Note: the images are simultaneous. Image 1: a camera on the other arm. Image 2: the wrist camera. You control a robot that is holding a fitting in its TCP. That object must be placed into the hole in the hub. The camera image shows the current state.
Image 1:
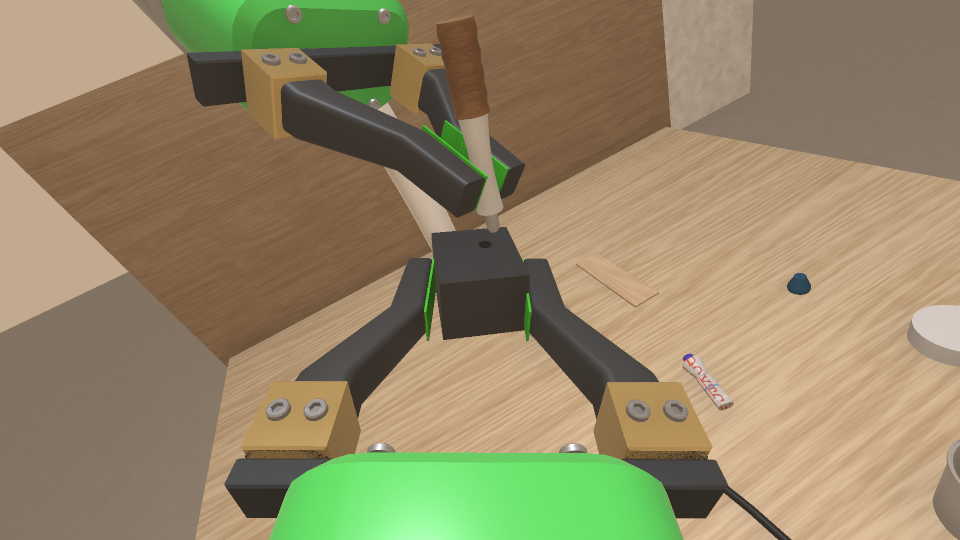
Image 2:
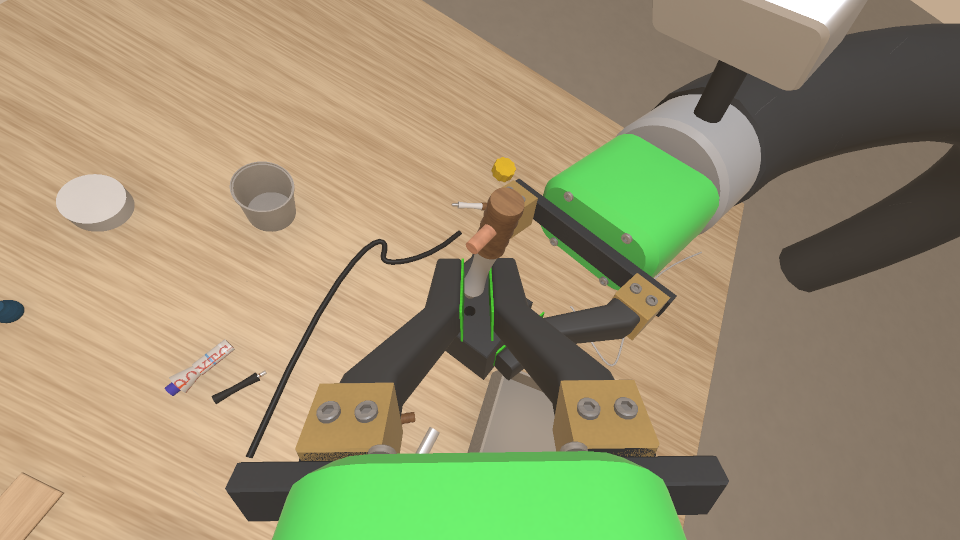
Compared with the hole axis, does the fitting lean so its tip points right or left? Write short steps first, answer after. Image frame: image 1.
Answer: Tip at (493, 230)
50 mm back along its center line: (462, 59)
If it were straight, that would be at (497, 55)
The difference has a component of 35.4 px left
At about 3.98 px/mm, that's 35.4 / 3.98 = 8.9 mm
Its back end leans asin(8.9 / 50) = 10° that way, so its tip points right
=> right
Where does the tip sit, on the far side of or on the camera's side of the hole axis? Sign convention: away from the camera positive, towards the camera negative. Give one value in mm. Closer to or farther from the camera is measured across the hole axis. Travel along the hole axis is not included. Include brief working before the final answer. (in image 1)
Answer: Image 1: tip at (493, 230), hole at (485, 244)
Image 2: tip at (469, 295), hole at (469, 311)
Let g be the gap along the axis, d the offset away from image 1's camera, and s the offset to the right in image 1
s ≈ 2.8 mm
In image 1 it looks 4.6 mm out along the axis: 0.86 g + 0.51 d - 0.01 s = 4.6
In image 2 it looks 6.1 mm out along the axis: 0.49 g - 0.59 d + 0.64 s = 6.1
Solving: g = 6.5 mm, d = -1.9 mm
=> -1.9
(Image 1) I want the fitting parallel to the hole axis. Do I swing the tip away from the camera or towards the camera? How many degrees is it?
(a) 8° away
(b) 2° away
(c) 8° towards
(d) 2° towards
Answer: d
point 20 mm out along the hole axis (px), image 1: (485, 187)
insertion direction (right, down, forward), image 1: [0.00, 0.83, 0.56]
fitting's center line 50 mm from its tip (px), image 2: (499, 220)
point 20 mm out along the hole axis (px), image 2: (471, 283)
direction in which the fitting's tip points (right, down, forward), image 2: [-0.19, 0.47, 0.86]
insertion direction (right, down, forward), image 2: [-0.05, 0.57, 0.82]
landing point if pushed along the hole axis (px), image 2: (468, 303)
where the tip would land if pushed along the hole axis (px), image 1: (493, 247)
